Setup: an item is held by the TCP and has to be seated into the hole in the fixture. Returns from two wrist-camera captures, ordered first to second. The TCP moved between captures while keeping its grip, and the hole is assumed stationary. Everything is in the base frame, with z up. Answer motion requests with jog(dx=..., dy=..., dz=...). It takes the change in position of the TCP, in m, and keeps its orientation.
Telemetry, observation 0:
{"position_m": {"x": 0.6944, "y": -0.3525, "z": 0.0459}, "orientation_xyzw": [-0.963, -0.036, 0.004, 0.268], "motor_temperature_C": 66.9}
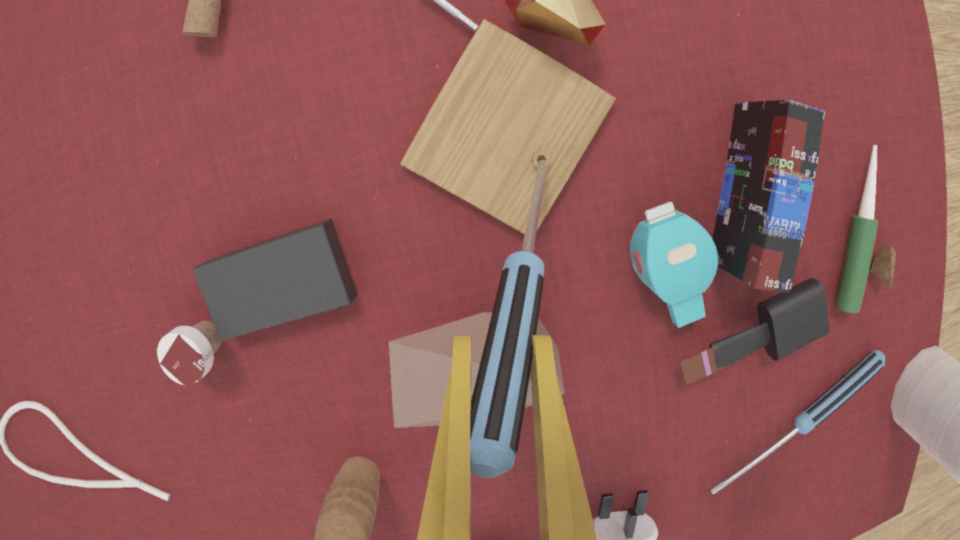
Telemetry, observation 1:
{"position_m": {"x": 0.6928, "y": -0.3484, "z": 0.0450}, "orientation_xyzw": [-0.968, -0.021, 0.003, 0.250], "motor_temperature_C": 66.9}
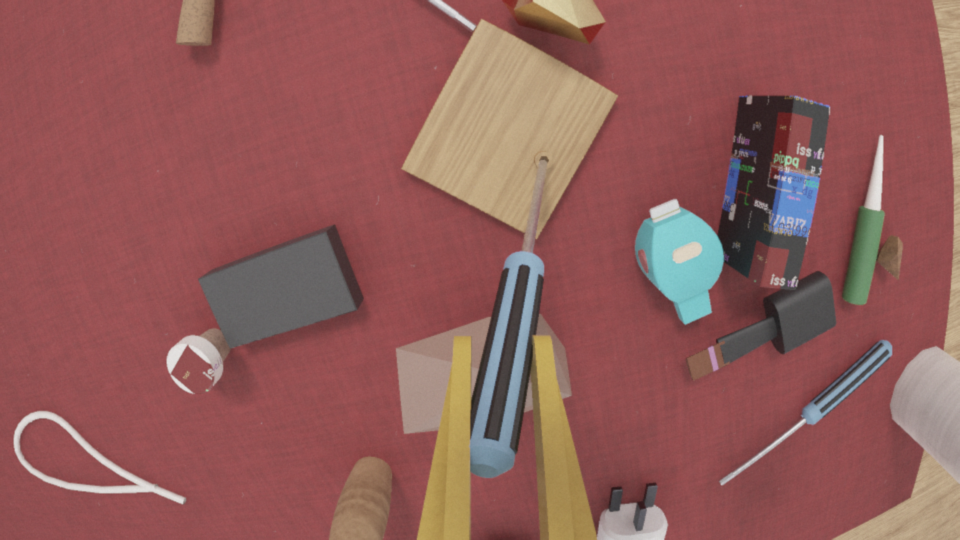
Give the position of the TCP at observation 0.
{"x": 0.6944, "y": -0.3525, "z": 0.0459}
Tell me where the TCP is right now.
{"x": 0.6928, "y": -0.3484, "z": 0.0450}
